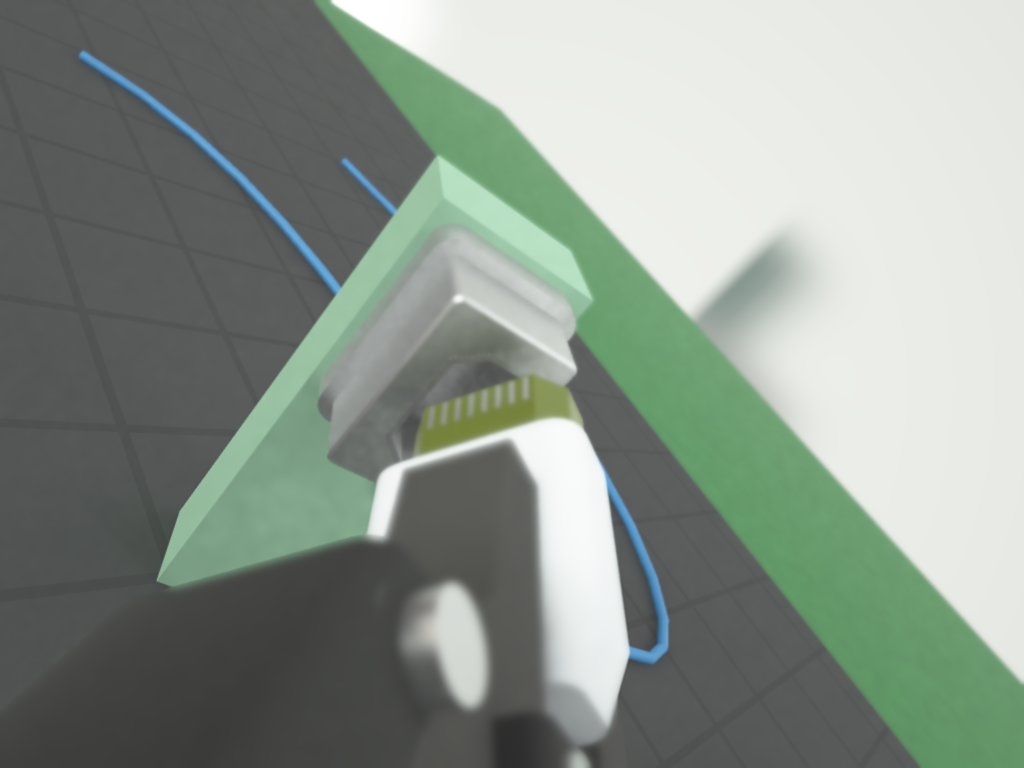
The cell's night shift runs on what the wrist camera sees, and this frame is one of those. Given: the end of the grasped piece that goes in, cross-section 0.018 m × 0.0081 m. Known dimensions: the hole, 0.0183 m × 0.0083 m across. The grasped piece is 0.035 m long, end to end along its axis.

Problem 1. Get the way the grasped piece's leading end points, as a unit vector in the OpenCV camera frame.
[0.00, -0.62, 0.78]
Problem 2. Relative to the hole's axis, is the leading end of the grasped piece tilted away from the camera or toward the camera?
Toward
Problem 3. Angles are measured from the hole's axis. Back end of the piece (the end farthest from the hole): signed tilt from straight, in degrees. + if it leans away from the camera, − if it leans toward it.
2°
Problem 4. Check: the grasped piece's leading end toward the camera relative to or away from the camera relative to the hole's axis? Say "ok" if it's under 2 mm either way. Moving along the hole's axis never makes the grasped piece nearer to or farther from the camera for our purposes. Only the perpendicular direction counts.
Toward
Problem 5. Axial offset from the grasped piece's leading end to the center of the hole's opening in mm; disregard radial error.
6.3 mm
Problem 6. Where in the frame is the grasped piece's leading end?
(493, 415)
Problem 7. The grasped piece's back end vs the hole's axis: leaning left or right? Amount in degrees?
Left, 8°
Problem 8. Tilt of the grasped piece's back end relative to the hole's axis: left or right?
Left
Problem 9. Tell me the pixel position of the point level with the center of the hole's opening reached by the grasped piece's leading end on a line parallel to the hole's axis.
(487, 383)
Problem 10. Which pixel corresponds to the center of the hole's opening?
(450, 416)
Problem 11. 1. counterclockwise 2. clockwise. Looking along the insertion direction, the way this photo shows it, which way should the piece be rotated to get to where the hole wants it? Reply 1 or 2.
1
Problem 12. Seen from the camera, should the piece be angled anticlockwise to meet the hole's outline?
Yes
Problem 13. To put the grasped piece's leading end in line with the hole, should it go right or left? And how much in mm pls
Left, 4.9 mm
